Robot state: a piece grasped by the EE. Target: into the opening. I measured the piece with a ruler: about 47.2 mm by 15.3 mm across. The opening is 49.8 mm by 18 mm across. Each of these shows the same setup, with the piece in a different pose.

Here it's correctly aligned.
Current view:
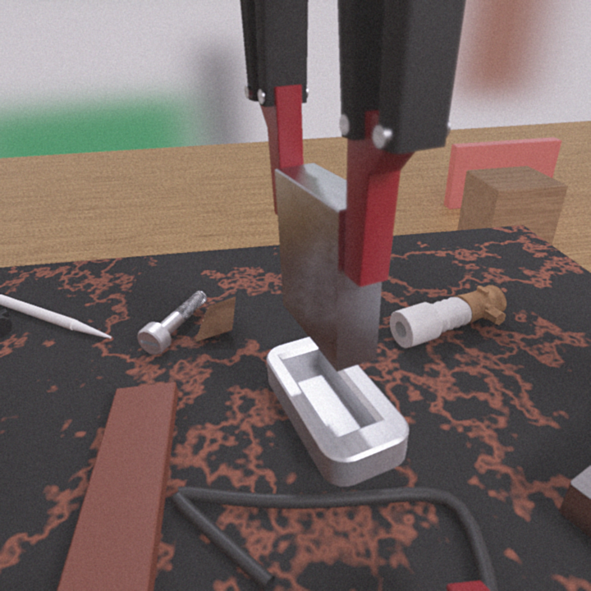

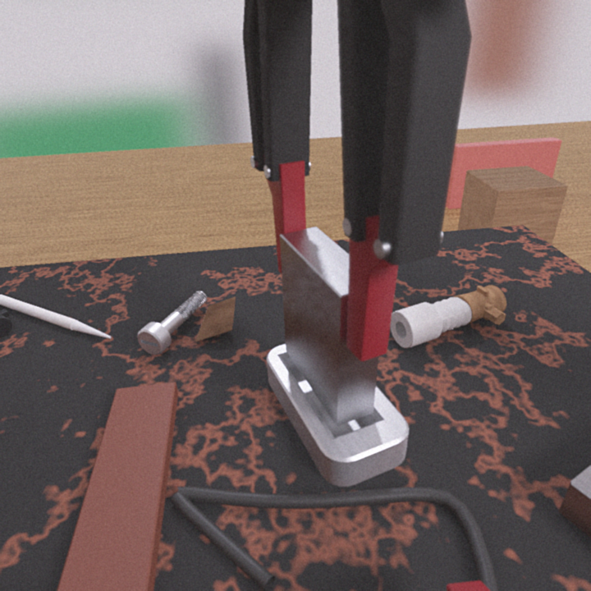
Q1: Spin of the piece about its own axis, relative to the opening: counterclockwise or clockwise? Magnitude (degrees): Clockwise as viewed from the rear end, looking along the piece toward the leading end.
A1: 0 degrees
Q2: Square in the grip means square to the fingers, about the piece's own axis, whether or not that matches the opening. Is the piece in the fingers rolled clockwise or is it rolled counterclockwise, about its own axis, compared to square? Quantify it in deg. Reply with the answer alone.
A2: 0 degrees
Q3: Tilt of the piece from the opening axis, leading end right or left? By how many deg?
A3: Left, 1 degree
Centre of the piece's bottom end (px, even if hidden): [325, 379]
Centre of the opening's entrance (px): [325, 384]
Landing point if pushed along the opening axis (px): [325, 384]
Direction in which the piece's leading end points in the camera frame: [0.03, 0.84, 0.55]

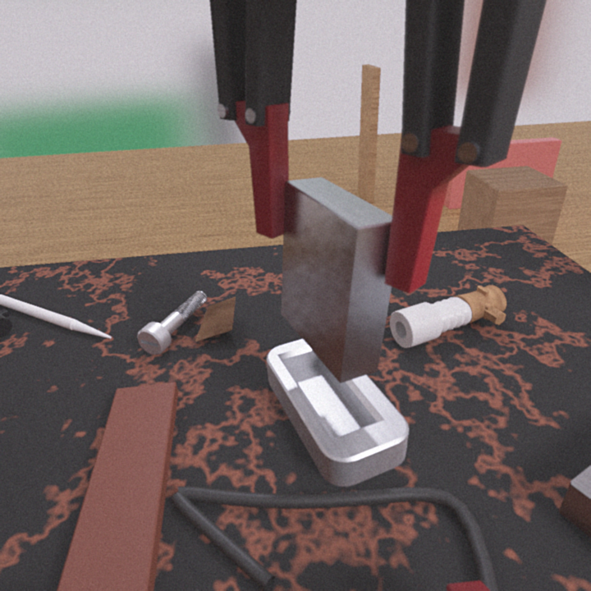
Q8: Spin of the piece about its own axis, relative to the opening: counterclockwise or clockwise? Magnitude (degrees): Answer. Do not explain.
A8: Counterclockwise, 3 degrees
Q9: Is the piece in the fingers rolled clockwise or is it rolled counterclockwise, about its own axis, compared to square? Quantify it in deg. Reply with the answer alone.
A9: Clockwise, 20 degrees
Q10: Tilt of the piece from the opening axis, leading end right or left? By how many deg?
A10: Left, 4 degrees
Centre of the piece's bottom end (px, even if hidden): [325, 341]
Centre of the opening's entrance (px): [325, 384]
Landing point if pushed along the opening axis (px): [325, 383]
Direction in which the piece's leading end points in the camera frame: [-0.04, 0.86, 0.50]

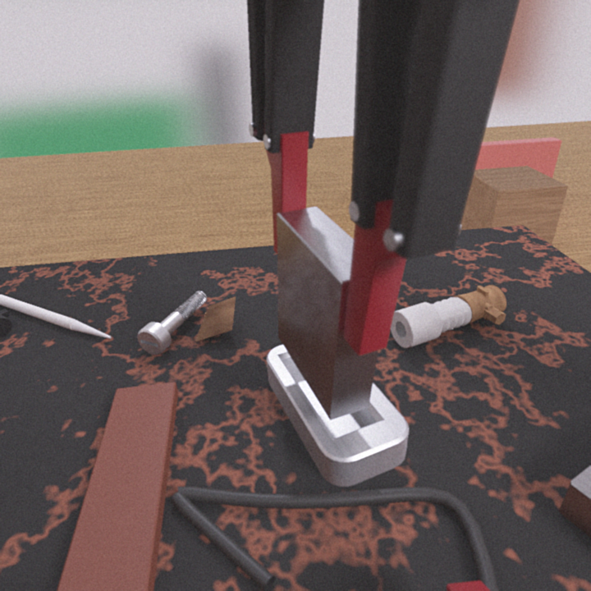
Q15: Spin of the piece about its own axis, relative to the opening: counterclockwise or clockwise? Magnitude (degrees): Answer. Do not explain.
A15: 0 degrees
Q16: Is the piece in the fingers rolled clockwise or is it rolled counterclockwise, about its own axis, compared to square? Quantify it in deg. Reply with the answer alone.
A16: 0 degrees
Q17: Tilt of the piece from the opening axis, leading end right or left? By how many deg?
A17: Left, 3 degrees
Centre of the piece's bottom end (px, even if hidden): [319, 370]
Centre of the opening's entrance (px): [325, 384]
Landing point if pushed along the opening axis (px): [320, 394]
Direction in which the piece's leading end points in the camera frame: [-0.01, 0.82, 0.57]

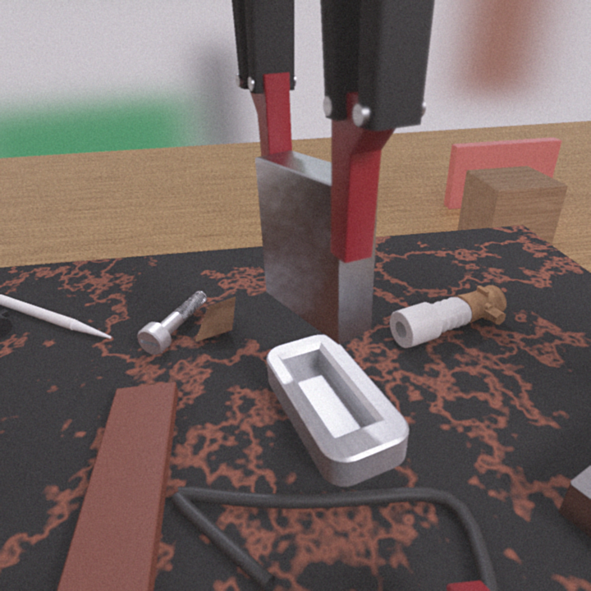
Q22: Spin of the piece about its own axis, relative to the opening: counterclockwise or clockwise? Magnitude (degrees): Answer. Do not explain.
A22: Counterclockwise, 12 degrees
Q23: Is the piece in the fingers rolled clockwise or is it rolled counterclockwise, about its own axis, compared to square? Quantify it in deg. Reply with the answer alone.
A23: Counterclockwise, 12 degrees
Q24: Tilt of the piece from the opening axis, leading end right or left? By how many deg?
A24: 0 degrees
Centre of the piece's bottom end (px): [314, 310]
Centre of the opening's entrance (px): [325, 384]
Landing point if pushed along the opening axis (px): [315, 368]
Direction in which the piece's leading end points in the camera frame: [0.04, 0.86, 0.51]

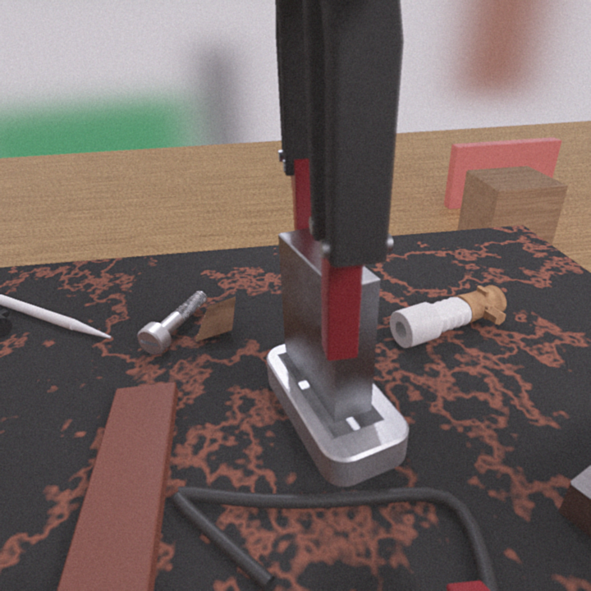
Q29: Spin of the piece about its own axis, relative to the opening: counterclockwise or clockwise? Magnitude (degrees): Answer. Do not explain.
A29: 0 degrees
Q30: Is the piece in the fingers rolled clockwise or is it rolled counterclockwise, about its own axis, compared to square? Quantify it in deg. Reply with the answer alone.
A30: Counterclockwise, 15 degrees
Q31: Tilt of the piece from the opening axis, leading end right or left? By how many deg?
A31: 0 degrees
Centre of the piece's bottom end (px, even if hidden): [324, 378]
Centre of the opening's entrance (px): [325, 384]
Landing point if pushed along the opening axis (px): [324, 382]
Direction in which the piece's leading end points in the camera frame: [0.04, 0.85, 0.52]

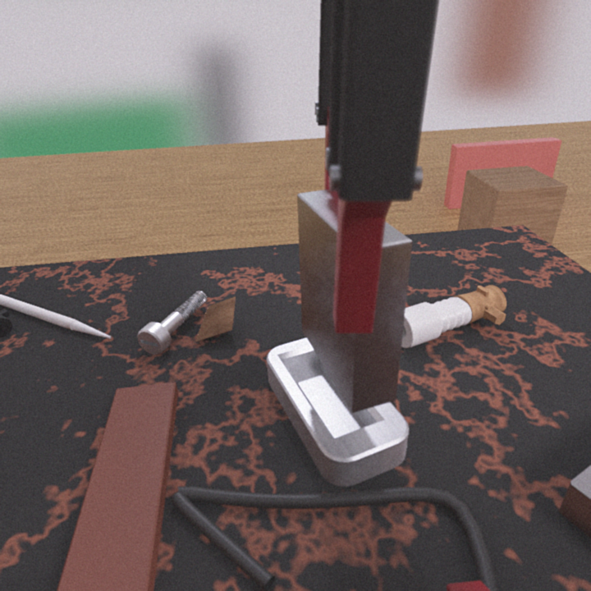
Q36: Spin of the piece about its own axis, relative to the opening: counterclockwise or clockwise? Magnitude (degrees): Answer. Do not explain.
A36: Clockwise, 5 degrees
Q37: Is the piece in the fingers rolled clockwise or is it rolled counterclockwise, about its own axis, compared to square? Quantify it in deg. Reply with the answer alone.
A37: Counterclockwise, 19 degrees
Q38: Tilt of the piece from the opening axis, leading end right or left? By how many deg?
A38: 0 degrees
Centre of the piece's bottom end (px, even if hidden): [344, 363]
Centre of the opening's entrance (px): [325, 384]
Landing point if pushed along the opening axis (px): [343, 407]
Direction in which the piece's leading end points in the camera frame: [0.04, 0.86, 0.52]

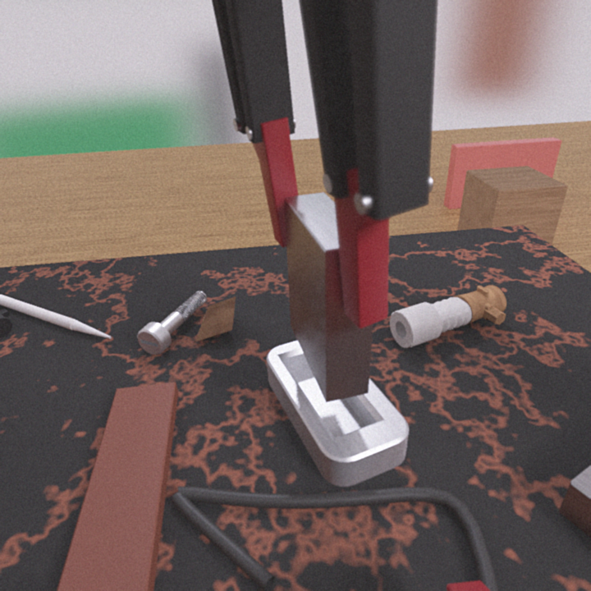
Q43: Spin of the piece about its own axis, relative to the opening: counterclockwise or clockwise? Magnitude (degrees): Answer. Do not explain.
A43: Clockwise, 9 degrees
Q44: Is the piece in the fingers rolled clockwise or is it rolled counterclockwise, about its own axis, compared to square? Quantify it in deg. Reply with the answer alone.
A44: Clockwise, 8 degrees
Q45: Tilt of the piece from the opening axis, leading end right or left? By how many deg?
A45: 0 degrees
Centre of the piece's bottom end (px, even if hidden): [325, 357]
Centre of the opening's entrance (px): [325, 384]
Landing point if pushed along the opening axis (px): [325, 390]
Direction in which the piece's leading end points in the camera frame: [0.04, 0.86, 0.52]
